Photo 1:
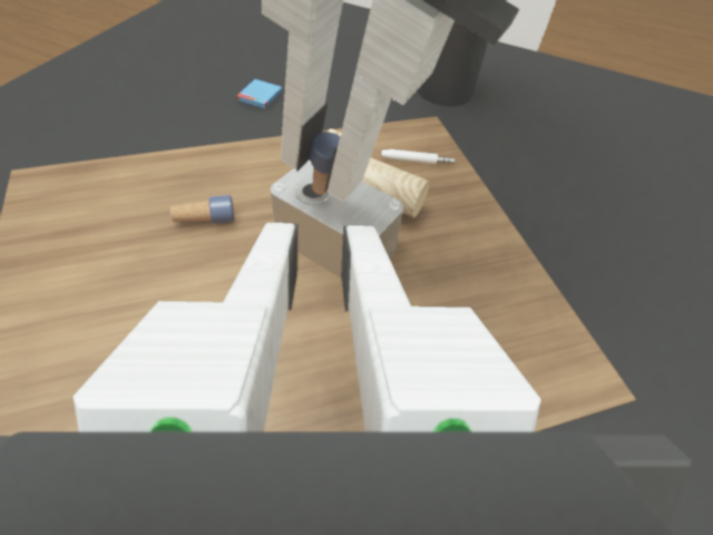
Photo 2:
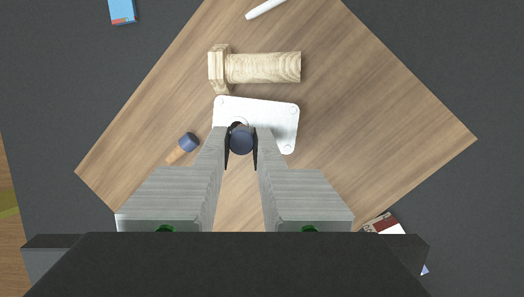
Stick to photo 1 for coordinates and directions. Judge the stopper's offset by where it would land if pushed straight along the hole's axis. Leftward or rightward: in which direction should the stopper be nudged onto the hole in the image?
Leftward
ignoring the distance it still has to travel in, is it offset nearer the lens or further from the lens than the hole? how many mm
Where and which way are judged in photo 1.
nearer the lens, 2.8 mm
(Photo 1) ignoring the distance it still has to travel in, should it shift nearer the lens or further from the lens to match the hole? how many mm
further from the lens, 2.8 mm
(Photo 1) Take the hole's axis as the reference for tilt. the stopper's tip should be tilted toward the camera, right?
yes
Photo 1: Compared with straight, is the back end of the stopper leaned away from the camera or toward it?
Toward the camera
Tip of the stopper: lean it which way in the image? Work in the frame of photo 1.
Right
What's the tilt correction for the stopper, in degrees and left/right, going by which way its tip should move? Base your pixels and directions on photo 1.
7° right
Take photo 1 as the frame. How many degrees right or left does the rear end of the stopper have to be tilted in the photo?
7° left.
